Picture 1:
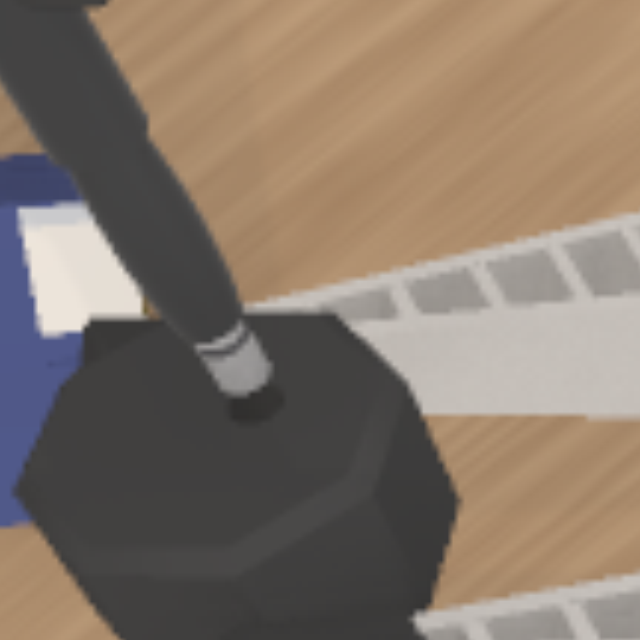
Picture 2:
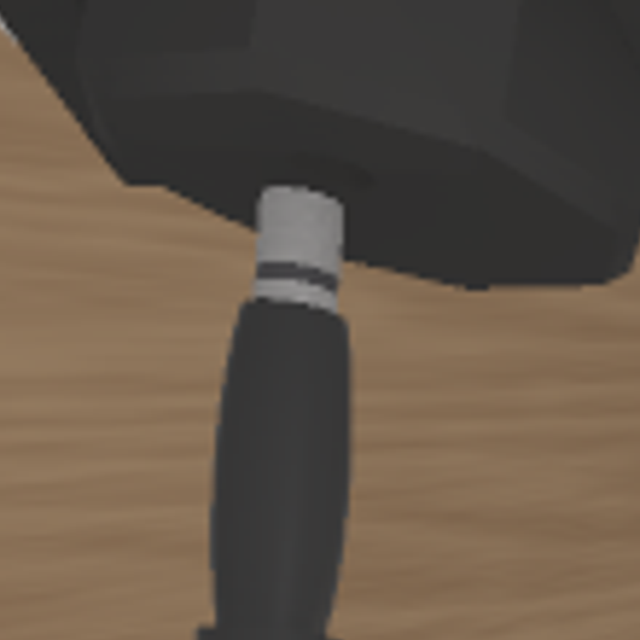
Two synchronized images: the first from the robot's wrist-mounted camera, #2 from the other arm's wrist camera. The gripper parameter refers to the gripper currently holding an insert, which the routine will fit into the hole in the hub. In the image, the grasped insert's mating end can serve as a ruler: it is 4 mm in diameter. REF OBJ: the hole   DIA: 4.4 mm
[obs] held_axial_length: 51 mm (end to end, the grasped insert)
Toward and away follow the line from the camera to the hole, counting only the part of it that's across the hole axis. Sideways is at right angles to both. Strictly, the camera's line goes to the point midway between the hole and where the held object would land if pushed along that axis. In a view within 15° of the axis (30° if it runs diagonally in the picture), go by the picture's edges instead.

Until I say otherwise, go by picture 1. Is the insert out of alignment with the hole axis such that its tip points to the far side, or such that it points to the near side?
far side

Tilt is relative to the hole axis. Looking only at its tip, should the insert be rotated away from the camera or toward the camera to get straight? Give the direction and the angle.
Toward the camera, 3.1°

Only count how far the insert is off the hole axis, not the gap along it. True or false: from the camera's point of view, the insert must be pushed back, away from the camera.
False

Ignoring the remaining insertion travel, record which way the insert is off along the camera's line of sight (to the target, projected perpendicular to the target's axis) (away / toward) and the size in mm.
Away, 1 mm

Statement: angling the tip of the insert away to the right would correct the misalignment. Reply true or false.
false
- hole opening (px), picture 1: (255, 403)
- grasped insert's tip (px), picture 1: (244, 375)
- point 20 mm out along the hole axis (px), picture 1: (152, 208)
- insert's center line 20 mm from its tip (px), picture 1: (130, 190)
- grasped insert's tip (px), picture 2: (303, 200)
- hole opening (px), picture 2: (332, 170)
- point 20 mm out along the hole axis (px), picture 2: (277, 507)
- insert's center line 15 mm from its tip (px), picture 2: (284, 457)
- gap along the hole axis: 2 mm
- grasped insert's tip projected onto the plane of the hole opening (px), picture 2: (308, 167)
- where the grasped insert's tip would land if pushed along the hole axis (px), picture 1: (254, 392)
